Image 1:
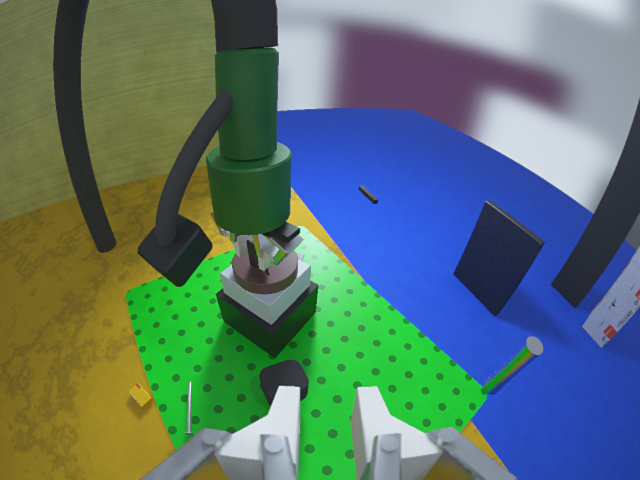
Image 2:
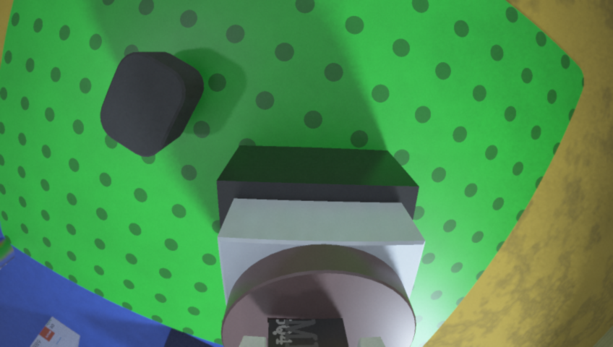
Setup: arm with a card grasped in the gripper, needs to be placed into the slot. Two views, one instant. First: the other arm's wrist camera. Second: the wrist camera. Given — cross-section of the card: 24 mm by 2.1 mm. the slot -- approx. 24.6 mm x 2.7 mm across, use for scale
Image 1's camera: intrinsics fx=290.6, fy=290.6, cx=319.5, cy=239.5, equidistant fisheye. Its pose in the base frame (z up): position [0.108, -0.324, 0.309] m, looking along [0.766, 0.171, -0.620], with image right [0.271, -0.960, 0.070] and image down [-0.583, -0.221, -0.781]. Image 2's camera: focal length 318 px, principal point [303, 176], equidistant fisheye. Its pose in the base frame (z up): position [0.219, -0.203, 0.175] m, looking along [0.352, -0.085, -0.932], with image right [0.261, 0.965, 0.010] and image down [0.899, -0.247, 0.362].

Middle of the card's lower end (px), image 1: [259, 269]
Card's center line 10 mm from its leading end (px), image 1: [258, 261]
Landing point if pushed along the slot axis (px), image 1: [259, 269]
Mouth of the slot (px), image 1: [260, 269]
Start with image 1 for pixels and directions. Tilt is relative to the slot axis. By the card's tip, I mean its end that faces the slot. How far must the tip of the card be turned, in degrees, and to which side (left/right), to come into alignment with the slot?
2.0 degrees, left
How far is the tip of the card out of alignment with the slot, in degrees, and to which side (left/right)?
2.0 degrees, right
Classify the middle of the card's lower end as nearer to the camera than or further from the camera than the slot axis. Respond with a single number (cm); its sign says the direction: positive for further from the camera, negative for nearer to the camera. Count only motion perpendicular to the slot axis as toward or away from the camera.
0.0
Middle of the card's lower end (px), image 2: [305, 321]
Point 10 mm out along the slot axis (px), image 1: [259, 262]
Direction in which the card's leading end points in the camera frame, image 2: [-0.06, -0.36, 0.93]
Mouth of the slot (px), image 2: [304, 321]
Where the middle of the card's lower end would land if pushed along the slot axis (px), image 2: [305, 319]
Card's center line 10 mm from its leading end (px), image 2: [307, 344]
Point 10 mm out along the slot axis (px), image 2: [305, 344]
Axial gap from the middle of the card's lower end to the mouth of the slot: 0.1 cm
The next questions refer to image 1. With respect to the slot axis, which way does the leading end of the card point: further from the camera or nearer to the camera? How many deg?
2.0° nearer
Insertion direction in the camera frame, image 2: [-0.01, -0.36, 0.93]
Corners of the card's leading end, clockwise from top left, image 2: [268, 318], [342, 317], [341, 321], [268, 323]
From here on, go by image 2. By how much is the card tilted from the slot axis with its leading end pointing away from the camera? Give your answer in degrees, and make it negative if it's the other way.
-0.1
